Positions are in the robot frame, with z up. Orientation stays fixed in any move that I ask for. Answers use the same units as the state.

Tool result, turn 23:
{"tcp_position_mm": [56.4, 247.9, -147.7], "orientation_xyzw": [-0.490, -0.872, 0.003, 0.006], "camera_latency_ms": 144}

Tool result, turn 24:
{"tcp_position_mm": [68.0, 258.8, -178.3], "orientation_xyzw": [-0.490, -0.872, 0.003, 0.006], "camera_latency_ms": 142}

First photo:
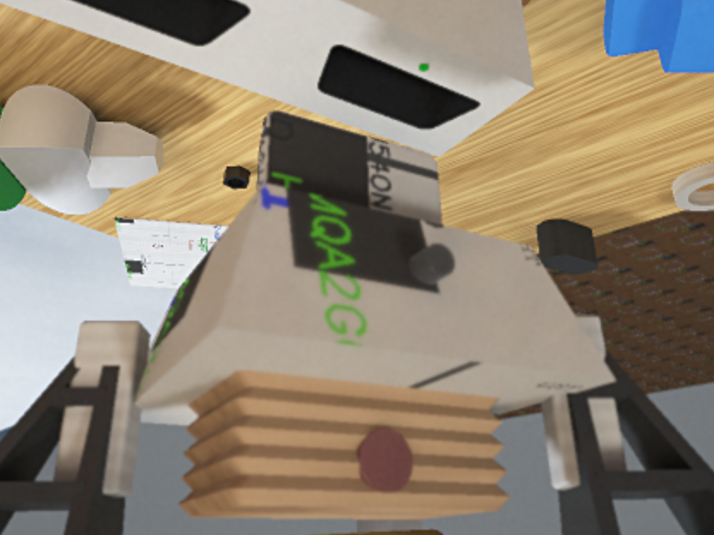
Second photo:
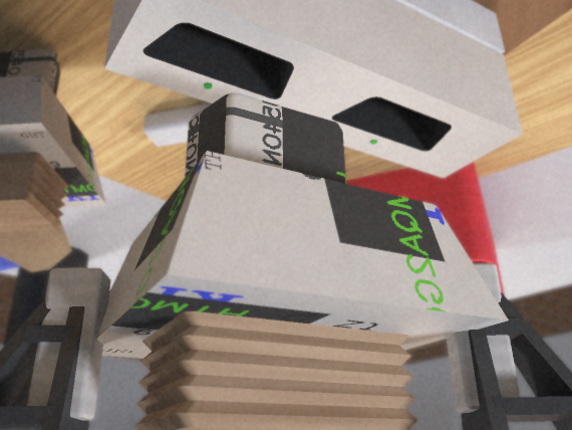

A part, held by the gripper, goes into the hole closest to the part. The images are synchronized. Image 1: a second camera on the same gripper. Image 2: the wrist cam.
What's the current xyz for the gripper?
[68.0, 258.8, -178.3]
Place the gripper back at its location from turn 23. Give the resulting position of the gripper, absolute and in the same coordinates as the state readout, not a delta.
[56.4, 247.9, -147.7]
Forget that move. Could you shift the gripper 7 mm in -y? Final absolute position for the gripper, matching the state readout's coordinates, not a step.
[68.0, 251.8, -178.3]
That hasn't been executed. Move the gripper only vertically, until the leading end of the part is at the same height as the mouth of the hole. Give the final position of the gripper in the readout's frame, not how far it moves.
[68.0, 258.8, -193.2]
